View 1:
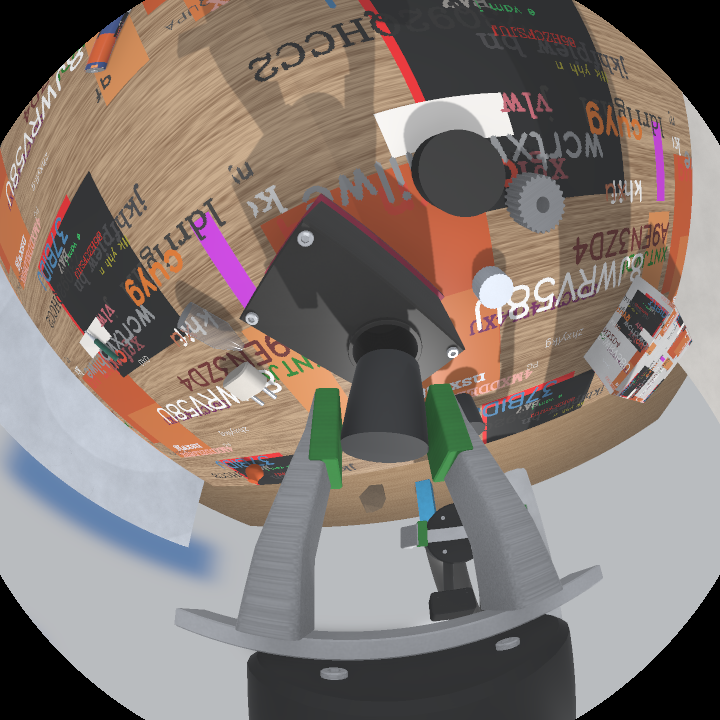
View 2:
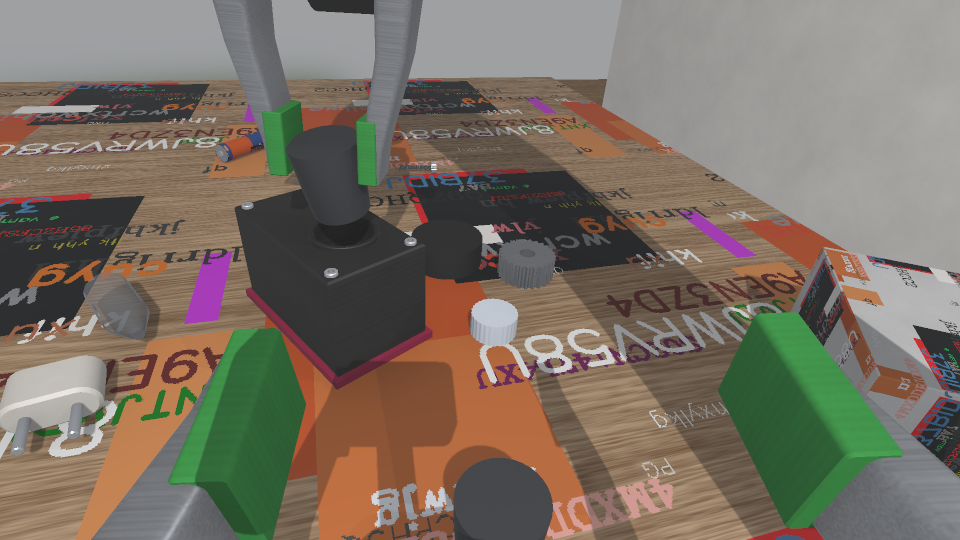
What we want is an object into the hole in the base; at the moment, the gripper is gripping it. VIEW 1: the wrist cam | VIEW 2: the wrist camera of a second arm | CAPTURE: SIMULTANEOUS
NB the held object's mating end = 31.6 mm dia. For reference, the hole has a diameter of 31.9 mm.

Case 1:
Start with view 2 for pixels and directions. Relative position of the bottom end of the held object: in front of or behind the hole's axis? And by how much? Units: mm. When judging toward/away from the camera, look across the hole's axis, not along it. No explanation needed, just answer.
0.0 mm
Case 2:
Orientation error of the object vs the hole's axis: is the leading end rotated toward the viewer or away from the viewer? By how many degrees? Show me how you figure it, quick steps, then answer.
If it were straight, the object would be seen about 64° from end-on
It's seen about 58° from end-on
Its rear end leans 64 - 58 = 6° toward the viewer, so its leading end points away from the viewer
So: Away, 6°
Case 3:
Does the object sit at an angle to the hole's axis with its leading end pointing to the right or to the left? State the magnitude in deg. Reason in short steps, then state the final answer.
Leading end at x=342, y=208
30 mm back along its center line: x=326, y=155
If it were straight, that would be at x=337, y=151
The difference has a component of 10.6 px to the left
At about 2.19 px/mm, that's 10.6 / 2.19 = 4.8 mm
Its rear end leans asin(4.8 / 30) = 9° that way, so its leading end points to the right
So: Right, 9°
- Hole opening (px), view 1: x=385, y=351
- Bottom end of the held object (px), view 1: x=387, y=370
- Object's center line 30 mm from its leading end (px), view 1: x=384, y=432
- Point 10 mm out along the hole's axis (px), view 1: x=387, y=366
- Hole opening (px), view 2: x=344, y=230
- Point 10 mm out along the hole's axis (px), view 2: x=342, y=213
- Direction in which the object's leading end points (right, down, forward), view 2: [0.08, 0.75, 0.66]
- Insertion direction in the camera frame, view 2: [-0.05, 0.84, 0.54]
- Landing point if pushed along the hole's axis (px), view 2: x=344, y=230
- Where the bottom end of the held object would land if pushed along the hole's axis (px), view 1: x=385, y=352
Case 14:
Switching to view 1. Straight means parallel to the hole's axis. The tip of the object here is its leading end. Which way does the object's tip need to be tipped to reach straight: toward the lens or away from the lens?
Away from the lens, by 8°.
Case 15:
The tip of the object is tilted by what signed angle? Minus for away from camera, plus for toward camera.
+8°
